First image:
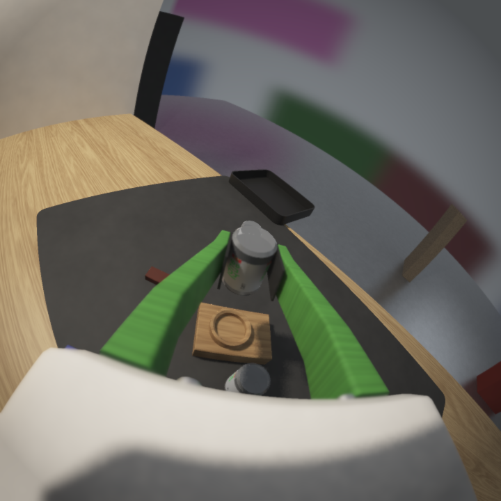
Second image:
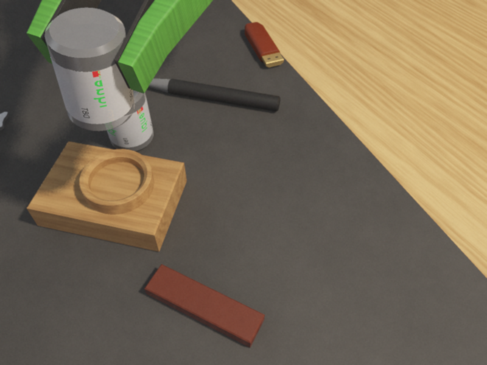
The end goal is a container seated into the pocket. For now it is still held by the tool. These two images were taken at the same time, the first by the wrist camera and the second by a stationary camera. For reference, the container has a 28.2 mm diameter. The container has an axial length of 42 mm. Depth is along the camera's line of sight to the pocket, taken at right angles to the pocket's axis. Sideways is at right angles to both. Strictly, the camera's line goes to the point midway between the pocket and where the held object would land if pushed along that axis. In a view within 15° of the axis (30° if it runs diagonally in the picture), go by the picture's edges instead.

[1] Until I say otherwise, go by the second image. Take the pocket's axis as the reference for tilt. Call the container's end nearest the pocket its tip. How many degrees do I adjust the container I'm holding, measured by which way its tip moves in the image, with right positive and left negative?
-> 4°
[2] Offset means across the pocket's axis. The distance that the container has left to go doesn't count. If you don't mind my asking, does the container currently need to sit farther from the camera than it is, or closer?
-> farther
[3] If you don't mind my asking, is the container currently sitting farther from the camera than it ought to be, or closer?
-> closer
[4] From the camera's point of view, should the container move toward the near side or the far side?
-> Toward the far side.
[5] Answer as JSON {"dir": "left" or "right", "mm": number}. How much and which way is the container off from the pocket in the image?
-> {"dir": "right", "mm": 3.6}
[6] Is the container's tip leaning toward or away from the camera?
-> It's leaning away from the camera.
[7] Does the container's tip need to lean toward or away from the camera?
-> It needs to lean toward the camera.
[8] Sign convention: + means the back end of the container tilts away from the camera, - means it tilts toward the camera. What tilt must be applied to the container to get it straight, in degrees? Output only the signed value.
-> +4
